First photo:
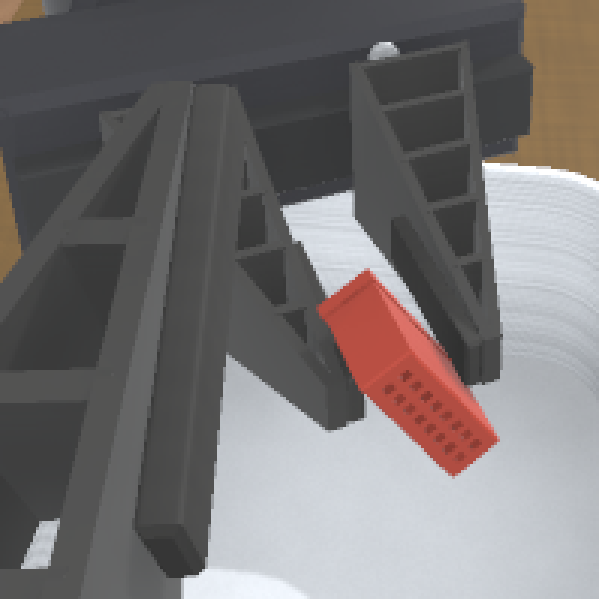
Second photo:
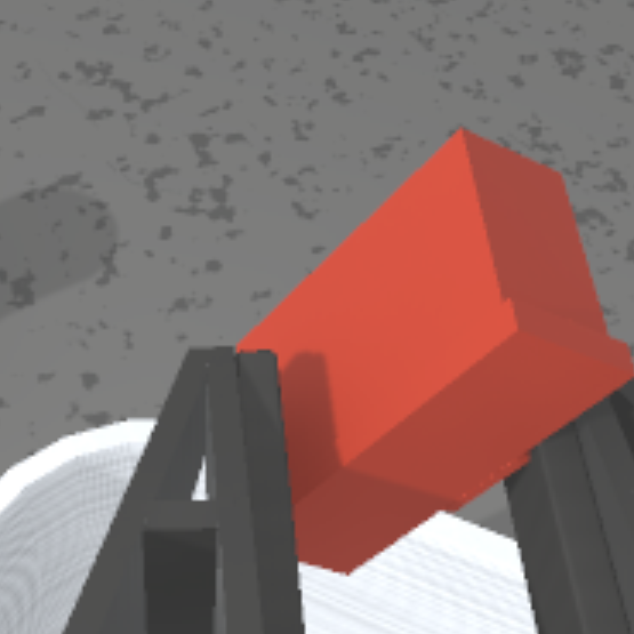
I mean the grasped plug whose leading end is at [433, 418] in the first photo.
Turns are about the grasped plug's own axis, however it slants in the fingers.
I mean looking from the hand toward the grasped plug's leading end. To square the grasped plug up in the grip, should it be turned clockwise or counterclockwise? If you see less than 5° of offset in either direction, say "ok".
counterclockwise
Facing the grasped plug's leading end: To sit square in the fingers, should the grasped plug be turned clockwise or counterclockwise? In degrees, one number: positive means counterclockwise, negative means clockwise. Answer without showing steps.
-31
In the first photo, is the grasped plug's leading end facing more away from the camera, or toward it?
toward
